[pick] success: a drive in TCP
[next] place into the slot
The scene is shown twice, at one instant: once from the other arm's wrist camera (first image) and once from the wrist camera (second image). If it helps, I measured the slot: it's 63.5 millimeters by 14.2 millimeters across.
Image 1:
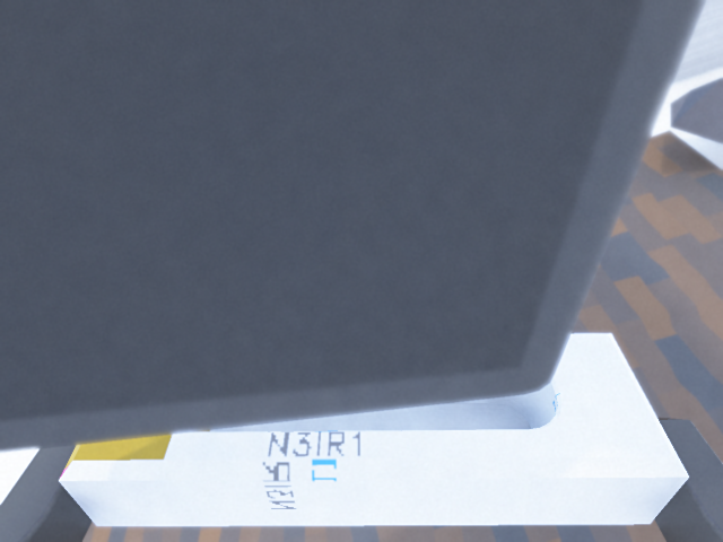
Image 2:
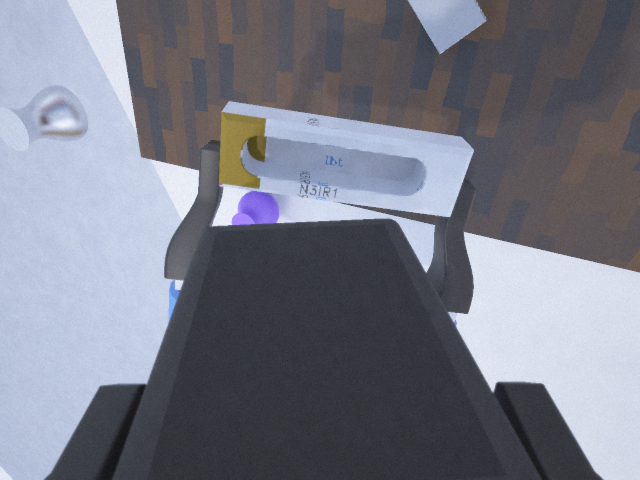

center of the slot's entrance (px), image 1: [347, 388]
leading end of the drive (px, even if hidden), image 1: [243, 376]
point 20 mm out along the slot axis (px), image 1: [341, 291]
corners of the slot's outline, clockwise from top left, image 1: [158, 355], [540, 351], [569, 427], [126, 430]
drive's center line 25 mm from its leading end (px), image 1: [203, 123]
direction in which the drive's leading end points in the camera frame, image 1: [-0.03, 0.80, 0.59]
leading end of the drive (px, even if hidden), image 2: [301, 239]
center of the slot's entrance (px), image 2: [335, 167]
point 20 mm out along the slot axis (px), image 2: [338, 192]
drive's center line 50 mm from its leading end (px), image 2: [311, 350]
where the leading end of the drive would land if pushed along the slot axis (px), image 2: [302, 206]
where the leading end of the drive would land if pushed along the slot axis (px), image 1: [275, 491]
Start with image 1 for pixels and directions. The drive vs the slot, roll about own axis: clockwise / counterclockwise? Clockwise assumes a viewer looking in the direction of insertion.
counterclockwise
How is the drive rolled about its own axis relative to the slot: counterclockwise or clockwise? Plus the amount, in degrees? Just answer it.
counterclockwise, 9°
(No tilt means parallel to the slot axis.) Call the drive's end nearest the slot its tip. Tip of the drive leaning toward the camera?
Yes
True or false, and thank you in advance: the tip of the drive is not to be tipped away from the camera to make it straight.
False
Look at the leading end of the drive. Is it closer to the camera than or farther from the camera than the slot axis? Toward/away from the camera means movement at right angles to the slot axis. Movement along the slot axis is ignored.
closer
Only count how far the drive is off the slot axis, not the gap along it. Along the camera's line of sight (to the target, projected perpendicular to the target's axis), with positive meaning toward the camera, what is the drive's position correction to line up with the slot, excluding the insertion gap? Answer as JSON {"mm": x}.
{"mm": -14}
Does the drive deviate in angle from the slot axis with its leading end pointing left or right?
left
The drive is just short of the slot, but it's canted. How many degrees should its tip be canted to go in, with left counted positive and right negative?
-4°
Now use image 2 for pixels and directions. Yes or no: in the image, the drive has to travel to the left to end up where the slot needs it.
No
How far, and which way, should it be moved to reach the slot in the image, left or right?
12 mm right
